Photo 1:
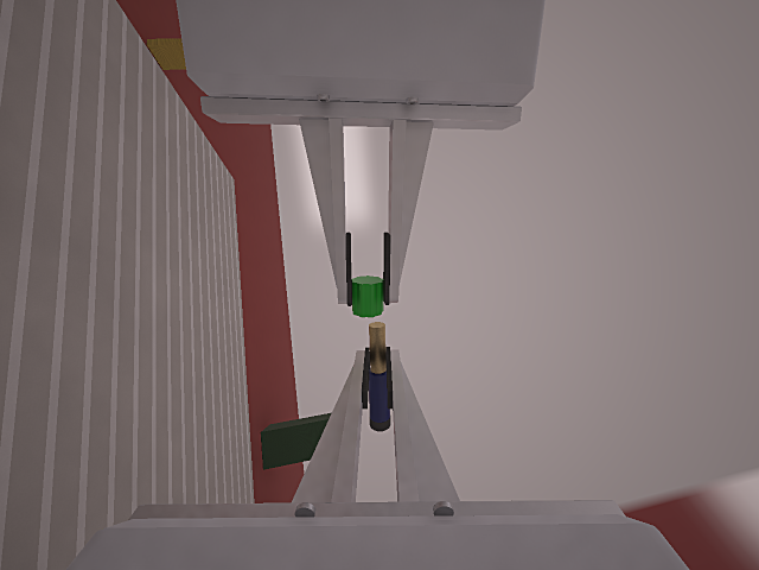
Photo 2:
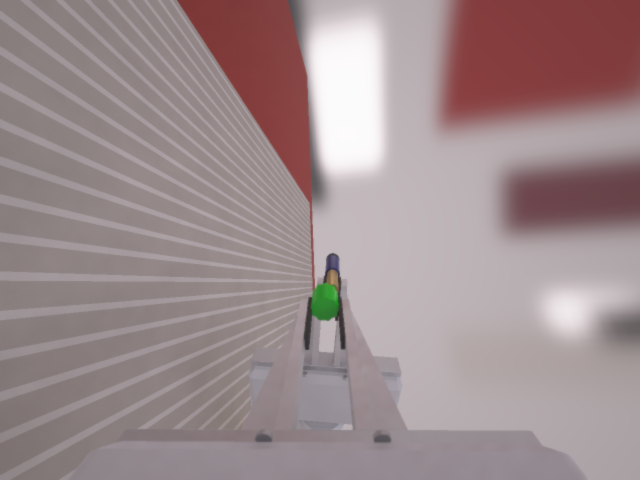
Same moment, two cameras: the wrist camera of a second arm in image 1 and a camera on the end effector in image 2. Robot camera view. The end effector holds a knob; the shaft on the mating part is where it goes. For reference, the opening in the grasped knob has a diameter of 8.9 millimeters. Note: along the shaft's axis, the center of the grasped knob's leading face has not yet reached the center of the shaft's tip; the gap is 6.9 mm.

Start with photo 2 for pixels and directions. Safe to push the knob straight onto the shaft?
Not yet. Swing the knob's rear end 3 degrees nearer to the camera, pivoting on its leading end. Move the knob 5 mm to the right and 1 mm further from the camera. Then slide it straight on.
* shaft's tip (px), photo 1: (376, 324)
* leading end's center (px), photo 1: (367, 312)
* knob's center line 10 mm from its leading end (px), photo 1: (367, 293)
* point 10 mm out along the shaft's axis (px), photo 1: (376, 306)
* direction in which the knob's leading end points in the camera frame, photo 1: [-0.01, 0.96, 0.28]
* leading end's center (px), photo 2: (324, 293)
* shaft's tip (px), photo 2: (332, 290)
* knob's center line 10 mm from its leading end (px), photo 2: (324, 302)
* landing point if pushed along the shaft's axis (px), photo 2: (325, 288)
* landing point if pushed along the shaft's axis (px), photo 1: (368, 324)

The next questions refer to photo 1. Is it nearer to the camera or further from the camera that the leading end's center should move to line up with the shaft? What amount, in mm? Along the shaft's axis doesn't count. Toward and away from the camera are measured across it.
nearer, 1 mm

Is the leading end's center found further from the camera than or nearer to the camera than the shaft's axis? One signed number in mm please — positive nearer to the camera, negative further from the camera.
-1

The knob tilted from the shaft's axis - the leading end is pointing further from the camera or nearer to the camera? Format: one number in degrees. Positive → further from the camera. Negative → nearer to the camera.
3
